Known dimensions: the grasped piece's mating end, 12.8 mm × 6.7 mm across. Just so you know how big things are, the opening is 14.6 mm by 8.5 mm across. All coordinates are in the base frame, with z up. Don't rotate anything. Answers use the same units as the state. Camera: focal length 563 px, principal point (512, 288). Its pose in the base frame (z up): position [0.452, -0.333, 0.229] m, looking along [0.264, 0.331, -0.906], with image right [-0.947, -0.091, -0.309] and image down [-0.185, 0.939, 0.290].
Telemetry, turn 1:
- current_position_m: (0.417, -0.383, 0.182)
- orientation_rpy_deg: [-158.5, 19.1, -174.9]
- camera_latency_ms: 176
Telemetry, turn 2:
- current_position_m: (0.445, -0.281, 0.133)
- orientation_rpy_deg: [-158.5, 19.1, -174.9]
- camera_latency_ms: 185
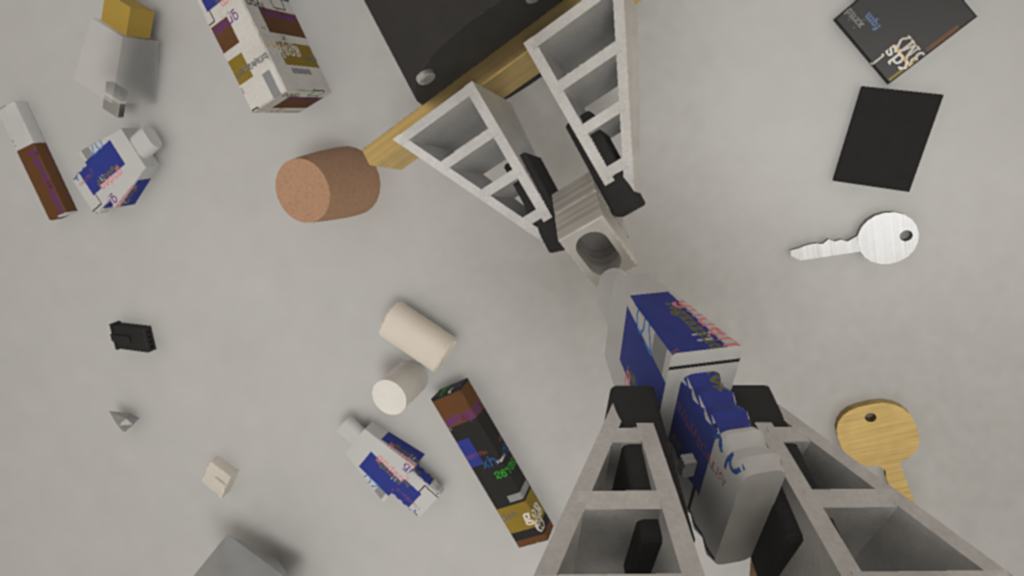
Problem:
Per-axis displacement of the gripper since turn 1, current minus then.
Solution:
(0.028, 0.102, -0.049)
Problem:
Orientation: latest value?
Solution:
[-158.5, 19.1, -174.9]
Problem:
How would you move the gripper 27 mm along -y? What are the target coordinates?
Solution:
(0.445, -0.308, 0.133)
